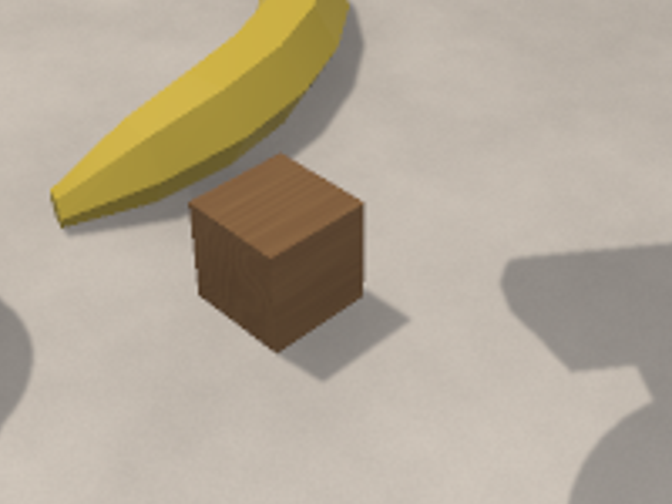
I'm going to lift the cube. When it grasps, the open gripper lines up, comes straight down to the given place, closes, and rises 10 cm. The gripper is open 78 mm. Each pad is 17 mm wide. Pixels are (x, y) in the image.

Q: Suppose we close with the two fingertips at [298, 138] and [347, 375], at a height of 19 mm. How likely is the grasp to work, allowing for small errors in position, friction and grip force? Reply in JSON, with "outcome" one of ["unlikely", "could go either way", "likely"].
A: {"outcome": "likely"}
